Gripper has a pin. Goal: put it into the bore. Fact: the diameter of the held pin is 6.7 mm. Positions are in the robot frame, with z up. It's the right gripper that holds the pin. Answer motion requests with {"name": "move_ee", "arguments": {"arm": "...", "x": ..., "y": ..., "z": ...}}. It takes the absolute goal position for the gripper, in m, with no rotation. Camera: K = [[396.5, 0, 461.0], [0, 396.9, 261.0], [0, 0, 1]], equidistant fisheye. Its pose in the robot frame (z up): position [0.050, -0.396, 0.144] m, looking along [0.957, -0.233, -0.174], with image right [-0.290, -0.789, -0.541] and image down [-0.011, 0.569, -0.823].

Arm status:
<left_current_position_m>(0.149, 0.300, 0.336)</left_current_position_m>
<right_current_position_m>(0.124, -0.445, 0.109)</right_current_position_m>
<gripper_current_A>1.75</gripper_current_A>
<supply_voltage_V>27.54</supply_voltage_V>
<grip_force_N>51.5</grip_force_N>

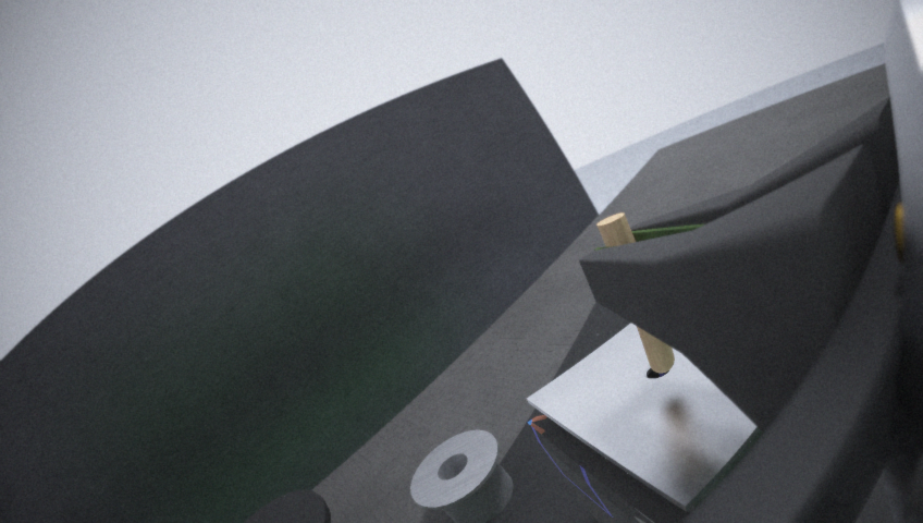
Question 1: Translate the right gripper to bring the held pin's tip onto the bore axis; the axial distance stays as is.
{"name": "move_ee", "arguments": {"arm": "right", "x": 0.132, "y": -0.449, "z": 0.108}}

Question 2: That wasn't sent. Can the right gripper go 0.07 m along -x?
{"name": "move_ee", "arguments": {"arm": "right", "x": 0.054, "y": -0.445, "z": 0.109}}
